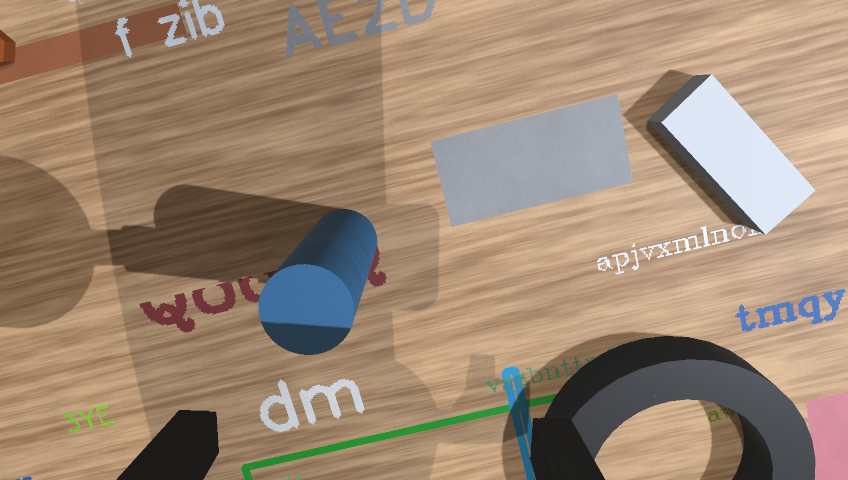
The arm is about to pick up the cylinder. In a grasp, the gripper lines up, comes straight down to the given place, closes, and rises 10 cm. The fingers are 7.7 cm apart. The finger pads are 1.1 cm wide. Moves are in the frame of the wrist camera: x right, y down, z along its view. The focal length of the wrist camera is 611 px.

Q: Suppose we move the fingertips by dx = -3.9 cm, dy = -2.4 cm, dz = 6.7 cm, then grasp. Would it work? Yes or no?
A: No

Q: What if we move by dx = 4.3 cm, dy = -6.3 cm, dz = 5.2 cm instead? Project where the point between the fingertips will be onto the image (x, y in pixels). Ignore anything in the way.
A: (517, 194)

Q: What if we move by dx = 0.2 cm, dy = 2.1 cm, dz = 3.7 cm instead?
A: (390, 464)
